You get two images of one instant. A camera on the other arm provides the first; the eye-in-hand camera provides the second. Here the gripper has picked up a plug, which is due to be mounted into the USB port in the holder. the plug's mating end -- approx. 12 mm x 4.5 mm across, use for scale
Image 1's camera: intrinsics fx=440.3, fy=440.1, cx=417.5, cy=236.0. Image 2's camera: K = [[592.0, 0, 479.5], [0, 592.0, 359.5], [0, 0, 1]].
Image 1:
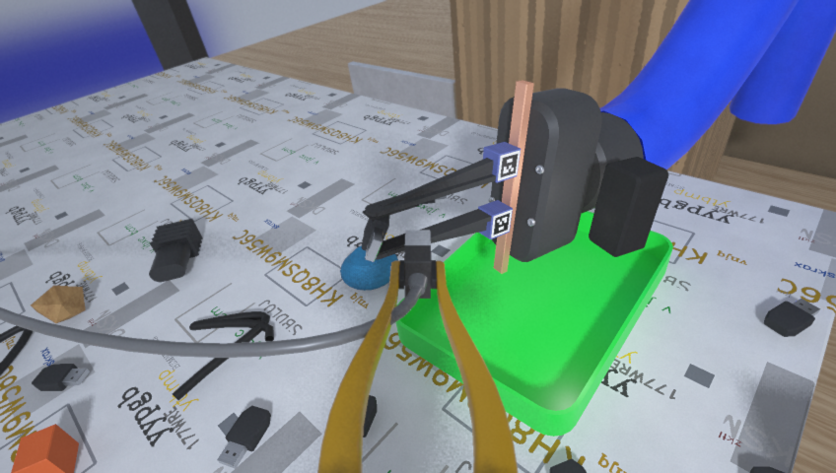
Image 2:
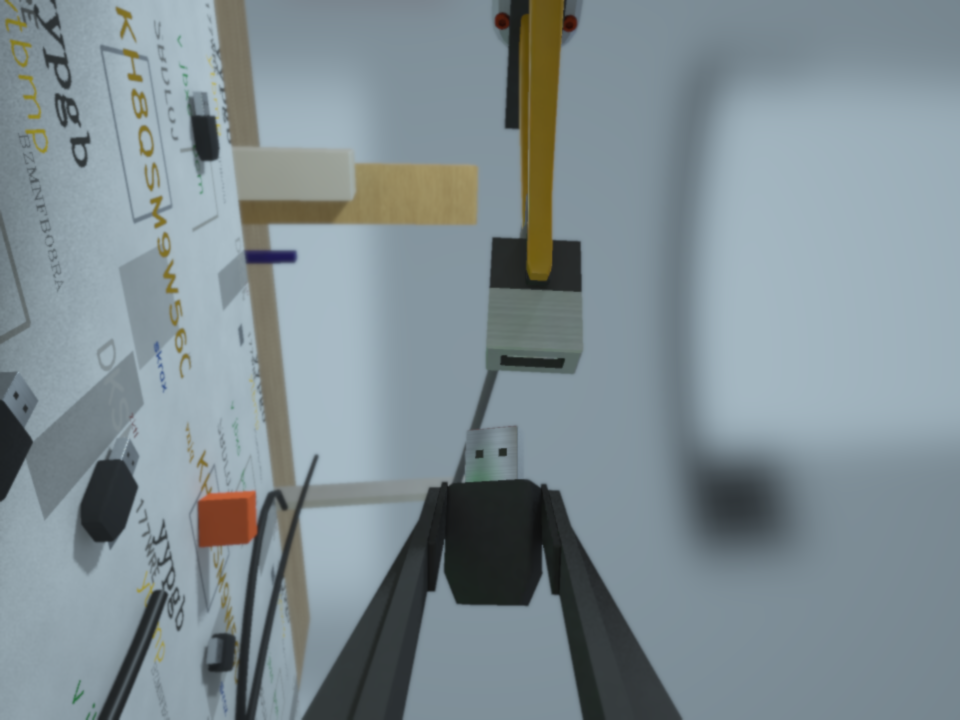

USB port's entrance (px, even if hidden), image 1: [417, 247]
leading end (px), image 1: [373, 251]
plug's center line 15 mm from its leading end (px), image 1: [375, 234]
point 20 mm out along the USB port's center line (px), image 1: [417, 226]
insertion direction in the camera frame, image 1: [0.00, 0.50, -0.87]
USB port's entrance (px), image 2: [532, 361]
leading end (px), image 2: [495, 430]
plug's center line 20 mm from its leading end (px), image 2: [493, 523]
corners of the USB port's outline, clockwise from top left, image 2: [500, 354], [565, 358], [562, 368], [500, 365]
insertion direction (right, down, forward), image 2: [0.05, -0.90, 0.43]
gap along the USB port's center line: 7.3 mm
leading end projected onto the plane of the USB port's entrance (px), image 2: [496, 399]
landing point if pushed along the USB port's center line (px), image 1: [372, 259]

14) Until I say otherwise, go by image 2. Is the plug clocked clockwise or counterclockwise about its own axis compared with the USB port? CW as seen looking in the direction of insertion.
counterclockwise

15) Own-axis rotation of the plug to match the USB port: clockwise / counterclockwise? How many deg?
22° clockwise

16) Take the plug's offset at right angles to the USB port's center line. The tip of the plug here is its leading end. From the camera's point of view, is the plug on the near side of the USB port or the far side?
The far side.

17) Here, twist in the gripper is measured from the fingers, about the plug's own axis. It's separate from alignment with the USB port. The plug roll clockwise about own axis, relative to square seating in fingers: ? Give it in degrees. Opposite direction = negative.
-21

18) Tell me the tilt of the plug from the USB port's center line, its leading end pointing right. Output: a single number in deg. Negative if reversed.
-2

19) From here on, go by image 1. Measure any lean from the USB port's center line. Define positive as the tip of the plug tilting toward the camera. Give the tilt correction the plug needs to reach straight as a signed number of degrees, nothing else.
2

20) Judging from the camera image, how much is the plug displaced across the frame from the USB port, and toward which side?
19.9 mm toward the left

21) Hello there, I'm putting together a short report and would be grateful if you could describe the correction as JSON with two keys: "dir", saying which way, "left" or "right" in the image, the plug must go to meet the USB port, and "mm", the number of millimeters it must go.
{"dir": "right", "mm": 19.9}
